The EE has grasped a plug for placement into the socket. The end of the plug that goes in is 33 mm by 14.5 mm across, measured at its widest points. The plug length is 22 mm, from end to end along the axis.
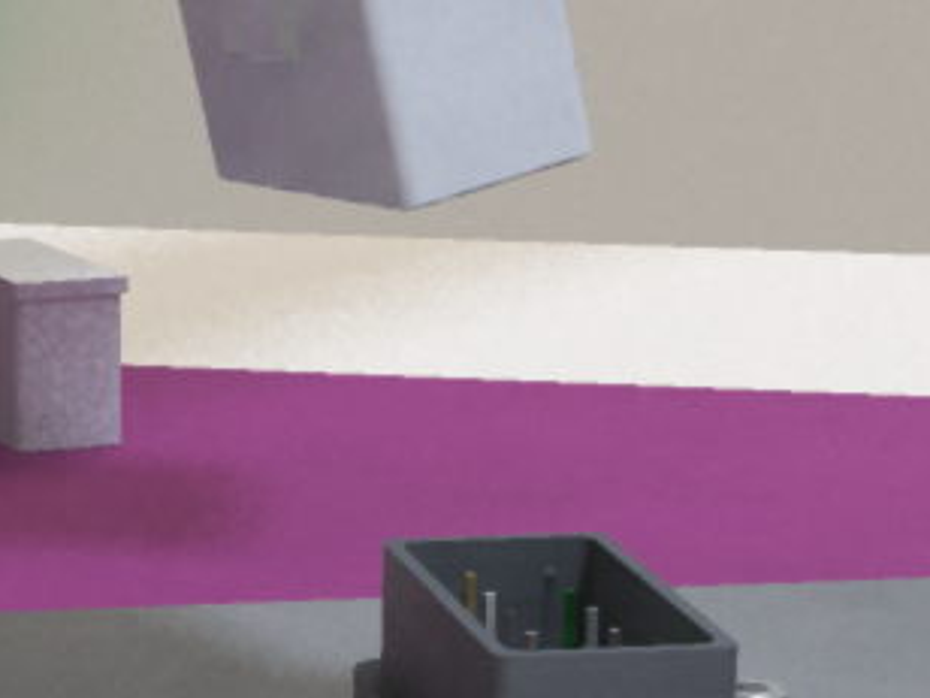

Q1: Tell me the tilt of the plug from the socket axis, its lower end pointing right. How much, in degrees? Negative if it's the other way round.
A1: 13
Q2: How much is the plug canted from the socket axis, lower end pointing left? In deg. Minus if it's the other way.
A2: -13
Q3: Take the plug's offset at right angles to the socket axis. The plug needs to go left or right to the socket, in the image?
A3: Right
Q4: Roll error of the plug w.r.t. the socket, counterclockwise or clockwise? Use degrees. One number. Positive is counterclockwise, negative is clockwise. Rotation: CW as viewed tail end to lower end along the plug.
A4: 13
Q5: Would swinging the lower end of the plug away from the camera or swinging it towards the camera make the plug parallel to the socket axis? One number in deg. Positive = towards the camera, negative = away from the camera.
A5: 3
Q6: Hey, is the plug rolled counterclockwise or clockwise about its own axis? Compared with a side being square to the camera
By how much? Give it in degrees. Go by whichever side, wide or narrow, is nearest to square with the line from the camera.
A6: 23 deg counterclockwise
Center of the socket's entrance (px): [552, 590]
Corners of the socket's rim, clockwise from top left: [399, 542], [590, 535], [720, 643], [508, 651]
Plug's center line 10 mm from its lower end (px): [367, 23]
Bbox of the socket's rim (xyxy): [399, 535, 720, 651]
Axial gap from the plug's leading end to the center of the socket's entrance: 29.7 mm
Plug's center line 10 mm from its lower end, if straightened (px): [401, 19]
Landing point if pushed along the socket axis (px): [390, 587]
